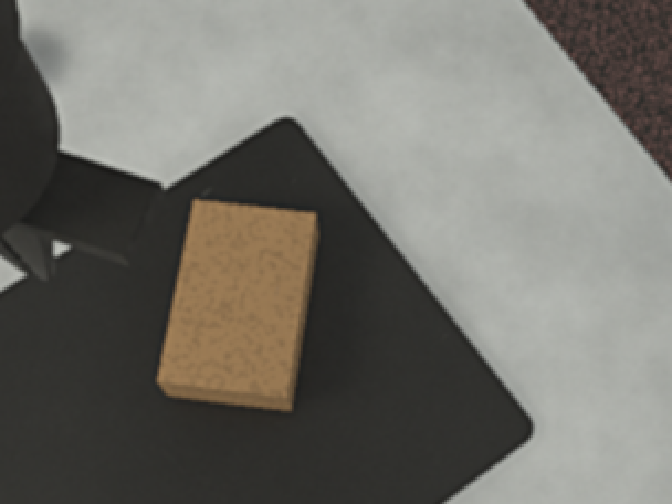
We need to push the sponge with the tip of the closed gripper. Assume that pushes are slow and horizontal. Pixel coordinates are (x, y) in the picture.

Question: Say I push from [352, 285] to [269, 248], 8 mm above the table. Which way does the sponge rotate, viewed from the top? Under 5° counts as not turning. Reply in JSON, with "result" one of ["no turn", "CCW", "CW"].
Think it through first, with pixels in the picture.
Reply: In the picture, it goes mostly left.
The center of mass is at [242, 304].
The push's line passes above the center of mass.
Pushing left, above the center of mass, turns it counterclockwise.
Answer: {"result": "CCW"}
